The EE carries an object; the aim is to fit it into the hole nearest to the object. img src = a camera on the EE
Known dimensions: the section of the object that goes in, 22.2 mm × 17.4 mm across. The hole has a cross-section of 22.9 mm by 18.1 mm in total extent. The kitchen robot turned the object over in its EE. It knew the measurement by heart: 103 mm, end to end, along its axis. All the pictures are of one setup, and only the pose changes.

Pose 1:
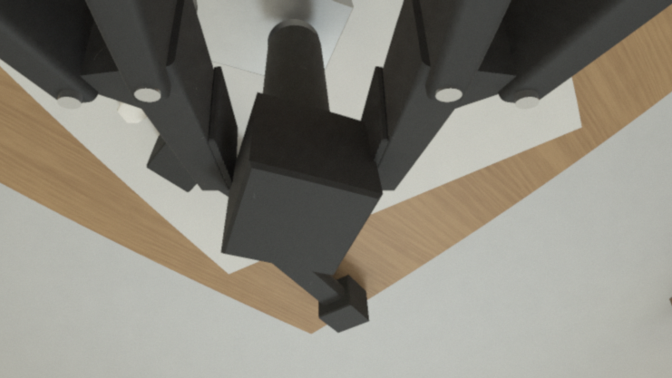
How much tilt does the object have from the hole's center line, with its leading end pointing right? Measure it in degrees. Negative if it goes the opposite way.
-1

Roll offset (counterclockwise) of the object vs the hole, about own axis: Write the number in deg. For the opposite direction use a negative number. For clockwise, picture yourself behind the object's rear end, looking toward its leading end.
2

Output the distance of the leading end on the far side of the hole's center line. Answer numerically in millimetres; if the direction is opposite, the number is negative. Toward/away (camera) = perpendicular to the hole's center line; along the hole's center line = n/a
-2.4

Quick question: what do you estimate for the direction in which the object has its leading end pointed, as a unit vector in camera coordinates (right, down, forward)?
[-0.01, -0.76, 0.65]

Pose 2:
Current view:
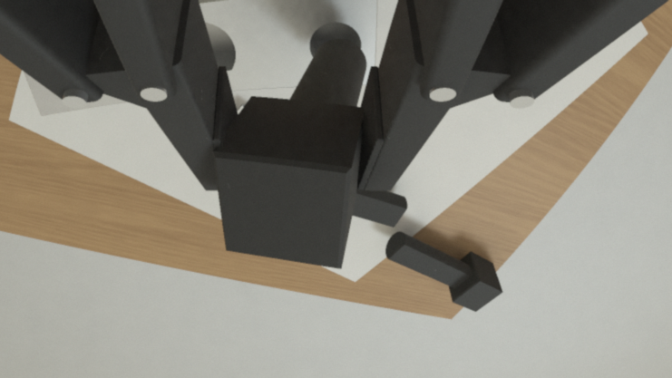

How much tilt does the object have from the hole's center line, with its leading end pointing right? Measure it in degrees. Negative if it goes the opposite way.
11

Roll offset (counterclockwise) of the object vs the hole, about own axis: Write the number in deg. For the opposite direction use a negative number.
-3

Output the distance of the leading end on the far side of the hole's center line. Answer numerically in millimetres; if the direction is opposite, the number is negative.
2.6

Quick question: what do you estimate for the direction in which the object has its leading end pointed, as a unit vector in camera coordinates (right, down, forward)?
[0.21, -0.69, 0.69]

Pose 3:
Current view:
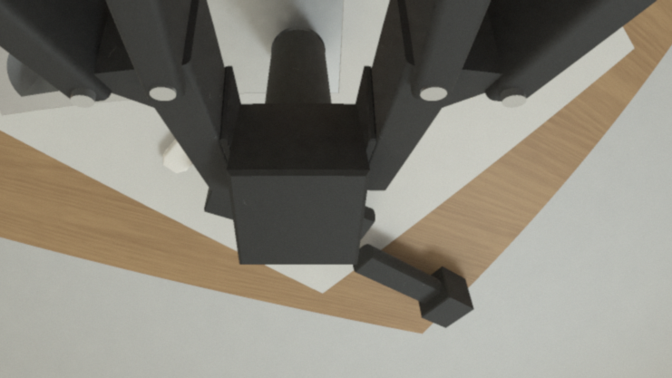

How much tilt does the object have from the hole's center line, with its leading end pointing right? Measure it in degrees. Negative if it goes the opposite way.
0

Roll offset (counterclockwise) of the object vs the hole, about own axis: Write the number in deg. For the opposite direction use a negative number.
0

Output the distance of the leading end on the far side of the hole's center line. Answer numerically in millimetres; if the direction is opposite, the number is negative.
0.0

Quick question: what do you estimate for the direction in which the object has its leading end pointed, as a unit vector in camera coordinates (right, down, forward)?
[0.00, -0.74, 0.67]

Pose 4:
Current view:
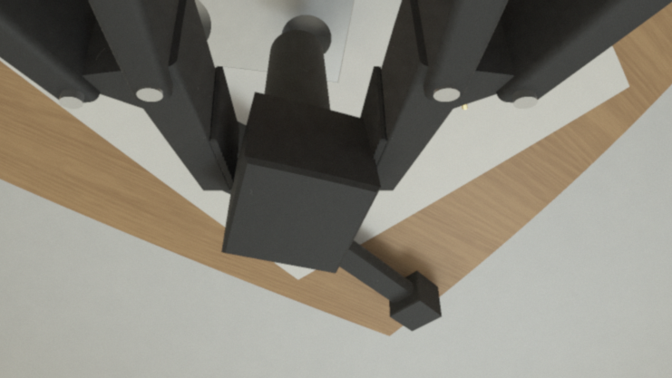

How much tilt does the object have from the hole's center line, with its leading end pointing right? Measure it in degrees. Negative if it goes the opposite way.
-5

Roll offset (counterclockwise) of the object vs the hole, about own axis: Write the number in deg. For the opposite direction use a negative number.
-9

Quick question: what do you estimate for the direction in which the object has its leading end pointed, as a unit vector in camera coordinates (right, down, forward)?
[0.00, -0.74, 0.67]

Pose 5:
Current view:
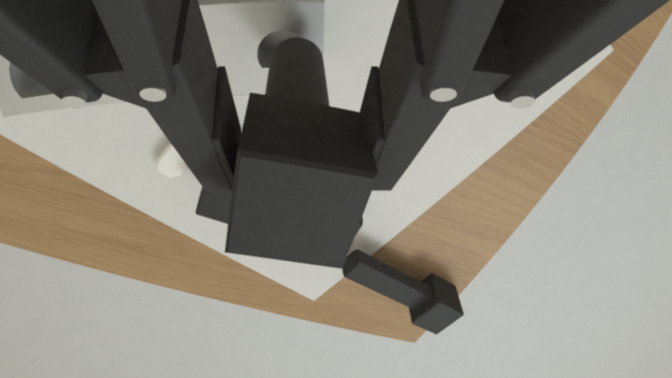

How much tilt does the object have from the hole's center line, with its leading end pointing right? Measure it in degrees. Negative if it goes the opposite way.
0

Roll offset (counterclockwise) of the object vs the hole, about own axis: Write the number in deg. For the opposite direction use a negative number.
-11

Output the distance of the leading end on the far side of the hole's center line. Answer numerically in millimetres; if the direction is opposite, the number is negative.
-1.6

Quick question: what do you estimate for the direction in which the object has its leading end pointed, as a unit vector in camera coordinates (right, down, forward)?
[0.00, -0.70, 0.71]

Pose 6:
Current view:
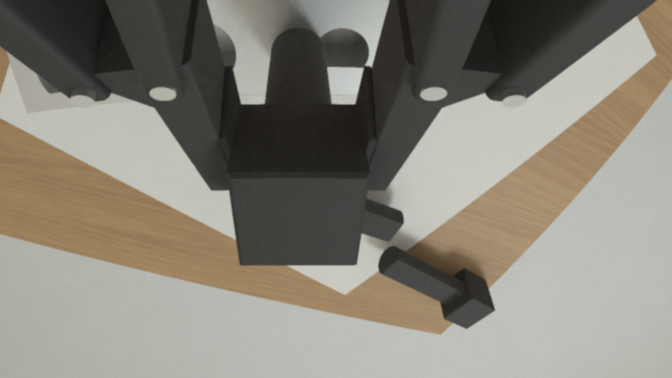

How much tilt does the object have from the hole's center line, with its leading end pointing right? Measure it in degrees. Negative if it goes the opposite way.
0

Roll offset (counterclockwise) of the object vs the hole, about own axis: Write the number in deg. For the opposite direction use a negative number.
0

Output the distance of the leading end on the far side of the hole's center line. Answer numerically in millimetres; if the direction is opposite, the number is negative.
-3.0

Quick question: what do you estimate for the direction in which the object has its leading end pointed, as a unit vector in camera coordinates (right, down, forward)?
[0.00, -0.75, 0.66]

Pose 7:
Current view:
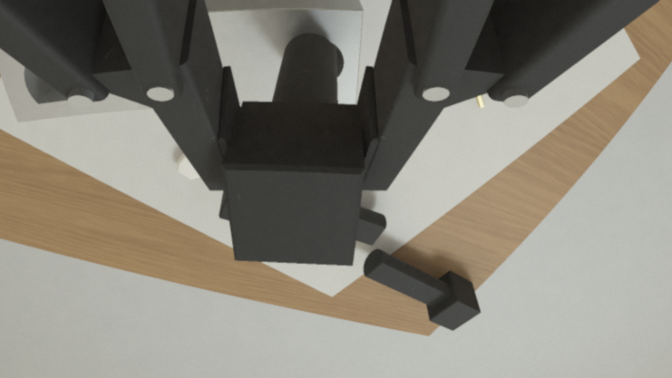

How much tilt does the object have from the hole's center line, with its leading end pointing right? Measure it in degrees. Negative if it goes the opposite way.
3

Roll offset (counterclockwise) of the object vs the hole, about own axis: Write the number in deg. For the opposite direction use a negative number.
0

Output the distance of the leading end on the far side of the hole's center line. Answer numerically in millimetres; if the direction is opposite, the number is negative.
-4.6

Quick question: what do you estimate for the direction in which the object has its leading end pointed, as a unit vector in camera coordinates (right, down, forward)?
[0.06, -0.72, 0.69]

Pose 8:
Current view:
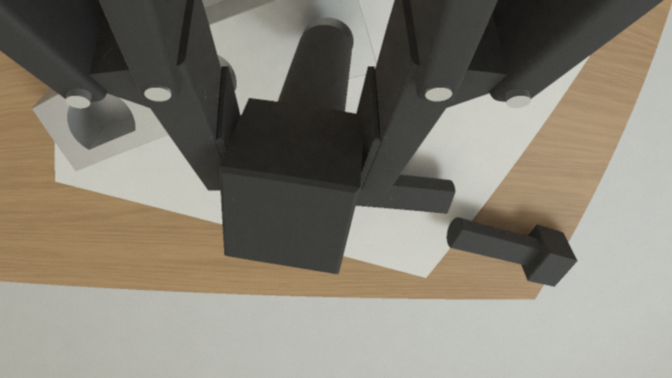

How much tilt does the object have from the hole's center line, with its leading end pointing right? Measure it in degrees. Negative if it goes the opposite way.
8

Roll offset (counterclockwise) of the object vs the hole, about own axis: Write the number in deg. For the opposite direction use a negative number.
-24

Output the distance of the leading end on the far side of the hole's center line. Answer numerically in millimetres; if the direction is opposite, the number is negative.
-1.4

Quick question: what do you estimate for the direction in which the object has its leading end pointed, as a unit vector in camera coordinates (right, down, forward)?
[0.14, -0.76, 0.63]
